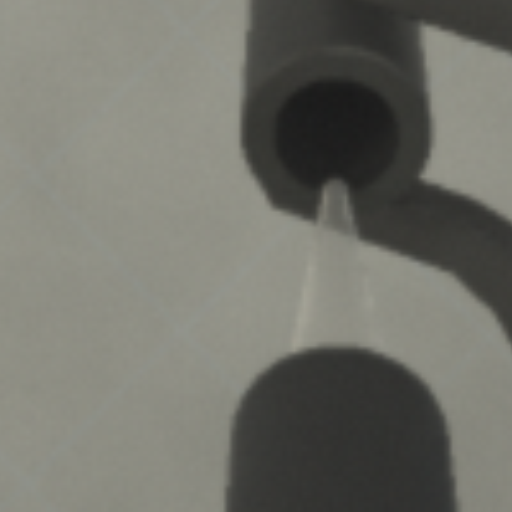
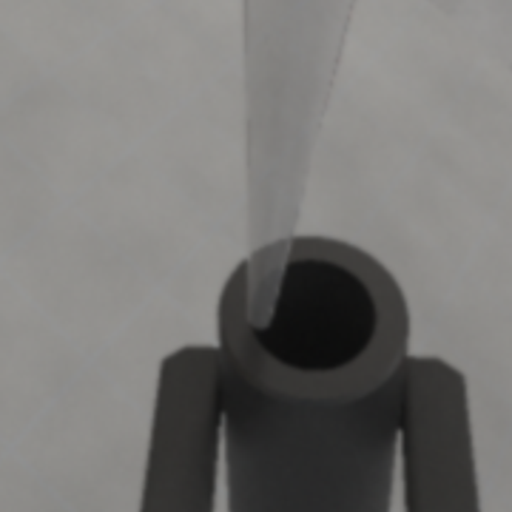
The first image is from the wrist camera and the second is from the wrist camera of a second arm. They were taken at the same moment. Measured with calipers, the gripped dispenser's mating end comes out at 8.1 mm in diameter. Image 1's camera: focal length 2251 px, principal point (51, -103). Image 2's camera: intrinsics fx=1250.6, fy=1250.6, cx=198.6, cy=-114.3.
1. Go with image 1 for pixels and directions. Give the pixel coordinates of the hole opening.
(335, 136)

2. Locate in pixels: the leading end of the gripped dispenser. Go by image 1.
(335, 189)

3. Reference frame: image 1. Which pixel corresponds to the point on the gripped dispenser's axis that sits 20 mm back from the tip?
(336, 294)

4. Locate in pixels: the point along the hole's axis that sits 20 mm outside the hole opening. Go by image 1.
(338, 258)

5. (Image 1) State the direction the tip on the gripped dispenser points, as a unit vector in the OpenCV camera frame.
[0.11, -0.25, 0.96]

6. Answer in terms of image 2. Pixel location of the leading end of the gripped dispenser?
(259, 319)

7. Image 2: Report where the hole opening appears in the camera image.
(312, 313)

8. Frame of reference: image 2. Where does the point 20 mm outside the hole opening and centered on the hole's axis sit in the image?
(316, 146)

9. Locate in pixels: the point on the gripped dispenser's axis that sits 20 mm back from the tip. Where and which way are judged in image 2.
(280, 147)

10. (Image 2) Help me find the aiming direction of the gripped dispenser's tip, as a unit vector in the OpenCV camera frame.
[-0.04, 0.80, 0.60]

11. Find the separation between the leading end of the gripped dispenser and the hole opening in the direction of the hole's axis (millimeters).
0.6

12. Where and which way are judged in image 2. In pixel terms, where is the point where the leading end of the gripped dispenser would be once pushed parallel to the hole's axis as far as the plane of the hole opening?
(259, 324)

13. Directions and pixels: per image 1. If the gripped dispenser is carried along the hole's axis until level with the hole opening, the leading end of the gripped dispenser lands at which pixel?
(334, 185)

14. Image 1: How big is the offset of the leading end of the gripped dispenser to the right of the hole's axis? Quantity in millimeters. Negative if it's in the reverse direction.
-0.2

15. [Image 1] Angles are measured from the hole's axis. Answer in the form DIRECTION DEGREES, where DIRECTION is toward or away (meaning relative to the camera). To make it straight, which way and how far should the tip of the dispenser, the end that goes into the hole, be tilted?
toward 5

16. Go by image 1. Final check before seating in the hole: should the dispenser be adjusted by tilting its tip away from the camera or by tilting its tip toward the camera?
It should be adjusted by tilting its tip 5° toward the camera.

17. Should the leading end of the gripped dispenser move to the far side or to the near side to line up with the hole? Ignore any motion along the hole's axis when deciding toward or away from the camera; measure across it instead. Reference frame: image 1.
near side

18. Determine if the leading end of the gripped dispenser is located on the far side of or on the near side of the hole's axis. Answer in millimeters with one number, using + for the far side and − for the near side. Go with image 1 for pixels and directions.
4.3
